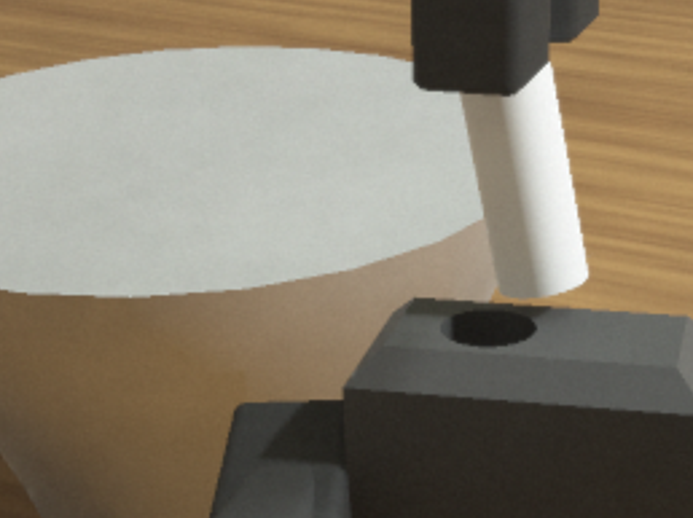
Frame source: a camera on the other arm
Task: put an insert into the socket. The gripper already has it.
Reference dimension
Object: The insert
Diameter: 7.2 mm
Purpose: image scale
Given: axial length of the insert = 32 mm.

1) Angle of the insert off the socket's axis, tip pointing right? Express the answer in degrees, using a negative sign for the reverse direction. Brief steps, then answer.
Tip at [543, 281]
10 mm back along its center line: [520, 160]
If it were straight, that would be at [544, 159]
The difference has a component of 23.9 px left
At about 13.06 px/mm, that's 23.9 / 13.06 = 1.8 mm
Its back end leans asin(1.8 / 10) = 10° that way, so its tip points right
=> 10

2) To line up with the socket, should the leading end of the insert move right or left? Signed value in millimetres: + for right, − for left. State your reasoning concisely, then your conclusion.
Tip at [543, 281], socket at [488, 327]
Gap along the axis ≈ 2.0 mm
Pushed straight in, it lands at [542, 305]
Its miss has a component of 54.4 px right
Scale that way ≈ 12.91 px/mm
Offset = 54.4 / 12.91 = 4.2 mm
=> -4.2

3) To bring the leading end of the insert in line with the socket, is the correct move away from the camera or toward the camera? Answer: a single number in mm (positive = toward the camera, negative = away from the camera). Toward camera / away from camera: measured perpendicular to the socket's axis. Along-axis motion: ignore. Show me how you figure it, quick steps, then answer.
Tip at [543, 281], socket at [488, 327]
Gap along the axis ≈ 2.0 mm
Pushed straight in, it lands at [542, 305]
Its miss has a component of 22.9 px away from the camera
Scale that way ≈ 4.92 px/mm
Offset = 22.9 / 4.92 = 4.7 mm
=> 4.7
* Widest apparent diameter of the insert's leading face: 91 px
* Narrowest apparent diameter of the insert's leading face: 29 px
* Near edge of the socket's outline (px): [487, 347]
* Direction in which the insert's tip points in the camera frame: [0.18, 0.94, 0.28]
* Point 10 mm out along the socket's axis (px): [488, 203]
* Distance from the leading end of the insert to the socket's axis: 6.3 mm
